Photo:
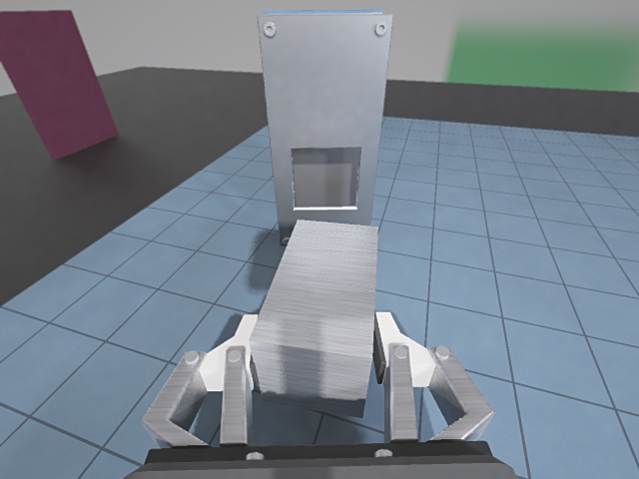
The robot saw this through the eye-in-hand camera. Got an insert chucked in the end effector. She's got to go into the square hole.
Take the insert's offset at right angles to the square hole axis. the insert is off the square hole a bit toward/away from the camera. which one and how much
away, 19.9 mm

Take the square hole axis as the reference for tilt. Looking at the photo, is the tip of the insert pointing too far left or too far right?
It's pointing too far right.

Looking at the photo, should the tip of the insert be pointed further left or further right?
It should be pointed further left.

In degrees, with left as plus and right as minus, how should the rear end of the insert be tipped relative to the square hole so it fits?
-11°

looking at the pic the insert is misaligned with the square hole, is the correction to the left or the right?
to the left

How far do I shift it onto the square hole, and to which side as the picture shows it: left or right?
2.5 mm to the left
